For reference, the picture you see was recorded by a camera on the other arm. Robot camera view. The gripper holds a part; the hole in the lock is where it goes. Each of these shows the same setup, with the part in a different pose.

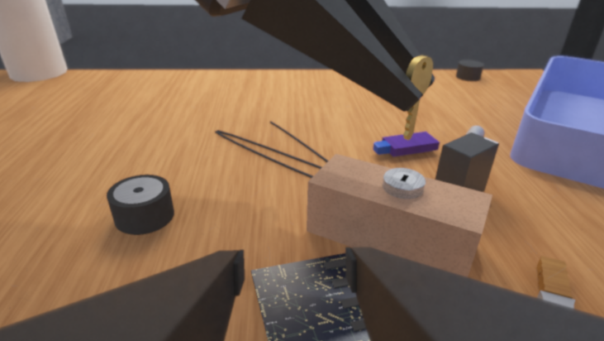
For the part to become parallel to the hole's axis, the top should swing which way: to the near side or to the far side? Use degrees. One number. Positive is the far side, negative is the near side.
-5
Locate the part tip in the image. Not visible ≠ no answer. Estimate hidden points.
[407, 139]
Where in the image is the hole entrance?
[404, 178]

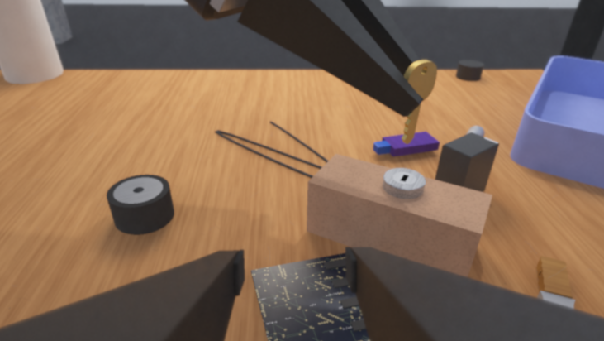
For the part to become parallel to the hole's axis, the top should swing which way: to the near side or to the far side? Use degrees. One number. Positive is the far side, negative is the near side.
-1
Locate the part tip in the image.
[406, 142]
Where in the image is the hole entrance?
[404, 178]

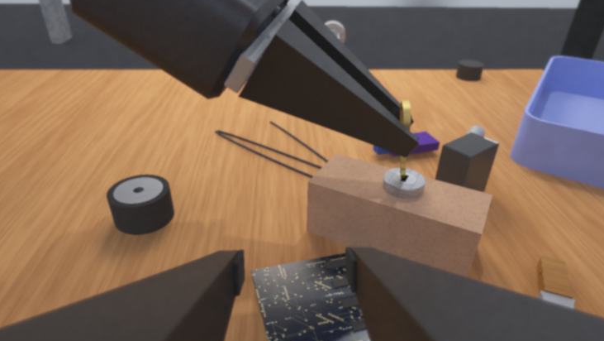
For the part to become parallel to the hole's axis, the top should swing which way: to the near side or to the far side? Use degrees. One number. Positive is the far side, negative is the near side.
-1
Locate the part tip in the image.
[402, 176]
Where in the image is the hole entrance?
[404, 178]

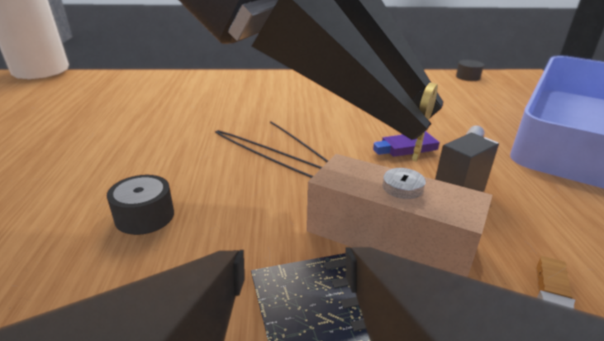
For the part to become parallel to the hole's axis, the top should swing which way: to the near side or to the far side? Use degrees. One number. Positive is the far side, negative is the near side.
2
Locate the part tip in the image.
[415, 160]
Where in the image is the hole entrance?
[404, 178]

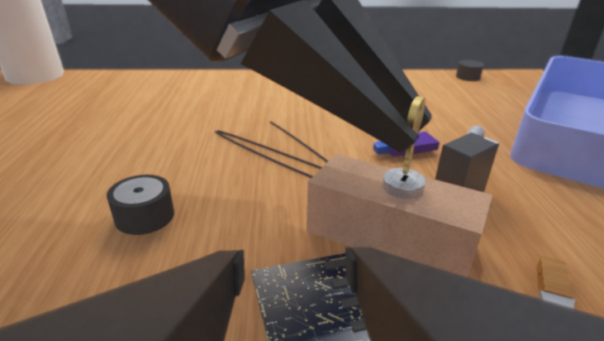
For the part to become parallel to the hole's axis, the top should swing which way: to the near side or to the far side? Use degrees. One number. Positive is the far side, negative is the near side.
0
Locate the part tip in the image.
[405, 173]
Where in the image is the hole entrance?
[404, 178]

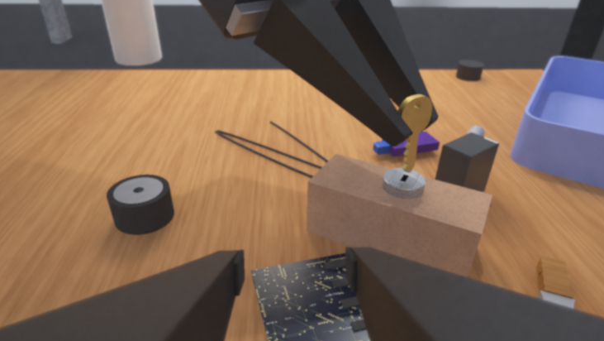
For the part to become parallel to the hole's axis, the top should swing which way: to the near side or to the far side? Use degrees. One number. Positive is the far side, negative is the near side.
-1
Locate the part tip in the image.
[407, 171]
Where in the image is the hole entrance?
[404, 178]

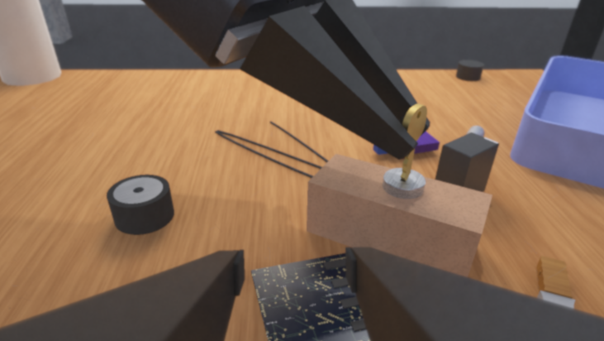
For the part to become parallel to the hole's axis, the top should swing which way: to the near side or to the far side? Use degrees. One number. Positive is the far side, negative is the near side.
1
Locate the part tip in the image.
[404, 179]
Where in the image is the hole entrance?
[404, 178]

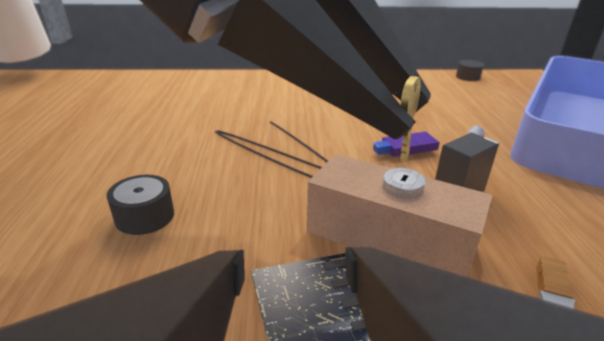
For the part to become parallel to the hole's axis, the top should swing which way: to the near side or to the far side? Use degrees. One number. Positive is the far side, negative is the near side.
2
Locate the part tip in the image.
[404, 160]
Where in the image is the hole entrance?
[404, 178]
